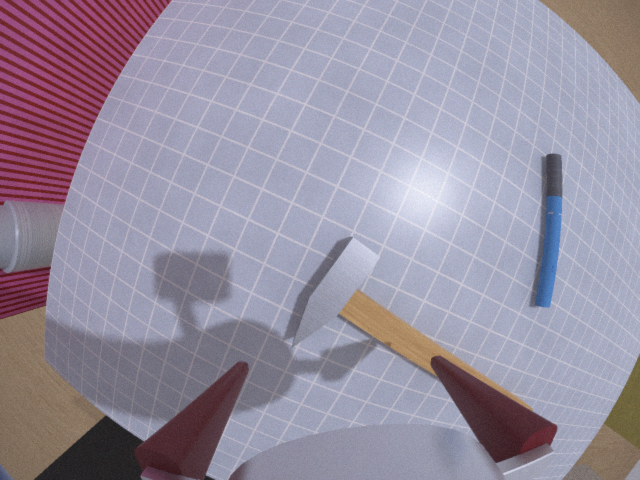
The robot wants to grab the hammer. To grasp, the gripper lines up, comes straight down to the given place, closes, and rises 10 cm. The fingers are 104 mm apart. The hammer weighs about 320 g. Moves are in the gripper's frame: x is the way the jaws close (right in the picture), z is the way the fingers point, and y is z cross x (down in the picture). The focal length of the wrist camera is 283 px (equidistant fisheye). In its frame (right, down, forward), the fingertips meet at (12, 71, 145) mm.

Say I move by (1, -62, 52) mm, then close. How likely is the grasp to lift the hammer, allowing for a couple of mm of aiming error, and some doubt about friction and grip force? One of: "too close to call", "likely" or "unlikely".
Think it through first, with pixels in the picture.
Open fingertips: (262, 250) and (410, 248)
Their height above the table: 12 mm
Way in: clear.
The fingers overlap it by 10 mm from their tips.
They meet a corner or a slope.
That's too steep for friction to hold.
Answer: unlikely

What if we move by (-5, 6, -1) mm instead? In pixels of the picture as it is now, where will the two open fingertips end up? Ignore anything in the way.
(240, 375) and (422, 371)
